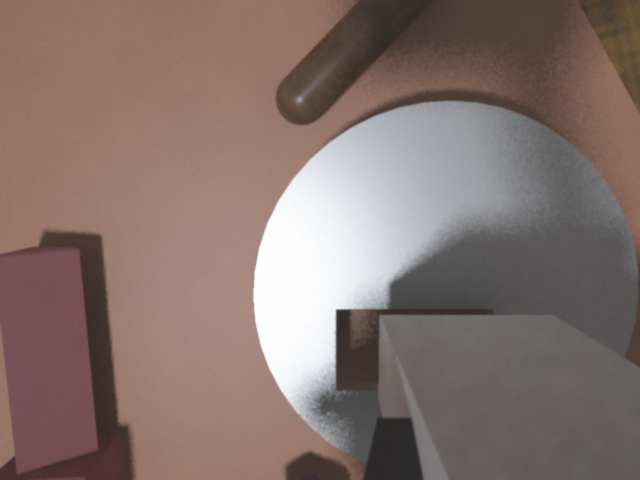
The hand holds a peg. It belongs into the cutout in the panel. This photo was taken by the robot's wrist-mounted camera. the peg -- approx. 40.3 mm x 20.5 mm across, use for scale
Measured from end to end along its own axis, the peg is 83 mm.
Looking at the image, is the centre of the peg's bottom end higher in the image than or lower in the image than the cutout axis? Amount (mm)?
higher, 4.3 mm
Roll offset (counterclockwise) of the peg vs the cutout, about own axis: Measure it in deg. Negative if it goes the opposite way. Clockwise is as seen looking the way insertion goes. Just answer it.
0.0
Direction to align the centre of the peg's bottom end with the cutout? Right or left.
left
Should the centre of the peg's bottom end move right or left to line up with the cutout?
left
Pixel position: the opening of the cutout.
(413, 349)
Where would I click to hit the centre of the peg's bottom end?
(465, 357)
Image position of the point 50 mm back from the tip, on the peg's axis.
(546, 460)
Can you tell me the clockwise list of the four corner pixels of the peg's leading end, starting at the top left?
(379, 314), (552, 314), (549, 400), (378, 400)
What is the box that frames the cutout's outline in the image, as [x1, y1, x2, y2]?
[335, 308, 493, 390]
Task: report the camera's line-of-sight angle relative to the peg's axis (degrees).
22.0 deg
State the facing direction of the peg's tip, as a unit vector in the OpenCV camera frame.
[0.00, -0.11, 0.99]
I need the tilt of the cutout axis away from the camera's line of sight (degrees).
18.6 deg
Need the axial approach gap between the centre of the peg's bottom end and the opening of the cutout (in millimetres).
21.1 mm
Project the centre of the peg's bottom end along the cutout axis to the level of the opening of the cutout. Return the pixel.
(445, 334)
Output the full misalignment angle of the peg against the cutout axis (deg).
0.5 deg
